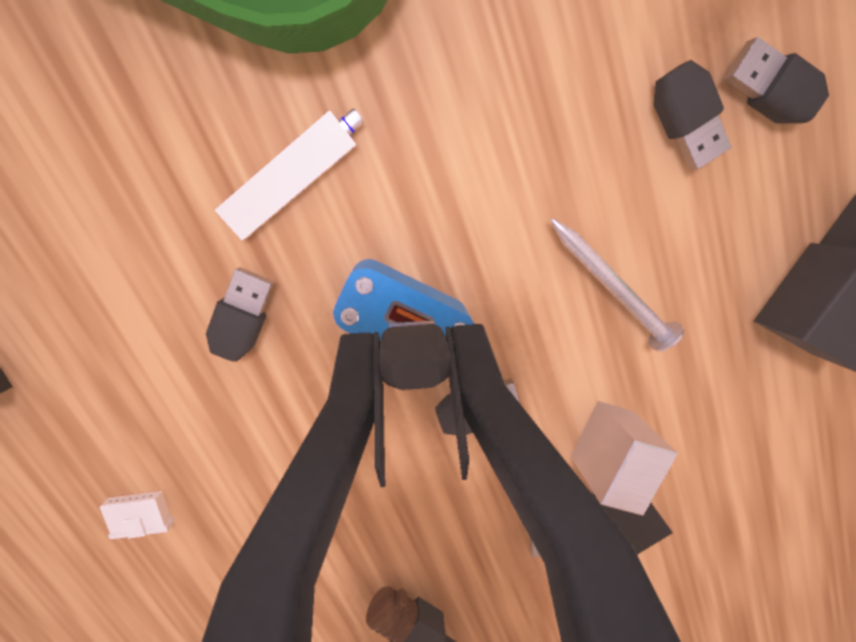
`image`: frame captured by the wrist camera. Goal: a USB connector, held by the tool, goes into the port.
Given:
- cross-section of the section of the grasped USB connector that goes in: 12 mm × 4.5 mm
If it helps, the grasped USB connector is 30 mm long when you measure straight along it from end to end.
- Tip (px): [411, 329]
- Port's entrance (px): [409, 319]
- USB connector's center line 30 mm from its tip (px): [416, 374]
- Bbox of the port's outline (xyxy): [387, 303, 431, 335]
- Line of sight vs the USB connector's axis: 17.6 degrees
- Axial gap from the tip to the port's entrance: 19 mm
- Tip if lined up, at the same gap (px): [411, 339]
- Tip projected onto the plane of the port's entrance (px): [410, 311]

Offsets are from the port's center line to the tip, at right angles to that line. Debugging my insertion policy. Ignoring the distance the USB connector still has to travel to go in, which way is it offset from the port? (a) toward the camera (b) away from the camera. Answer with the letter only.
a

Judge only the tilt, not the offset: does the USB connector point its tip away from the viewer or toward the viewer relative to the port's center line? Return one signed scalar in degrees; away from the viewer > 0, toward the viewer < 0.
0.4

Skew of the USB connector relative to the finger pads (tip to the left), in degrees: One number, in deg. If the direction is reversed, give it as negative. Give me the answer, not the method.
0.5

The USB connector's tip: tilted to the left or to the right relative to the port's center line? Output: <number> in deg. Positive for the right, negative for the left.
-0.3

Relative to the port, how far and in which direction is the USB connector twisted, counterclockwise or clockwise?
It's twisted 30.4° counterclockwise.
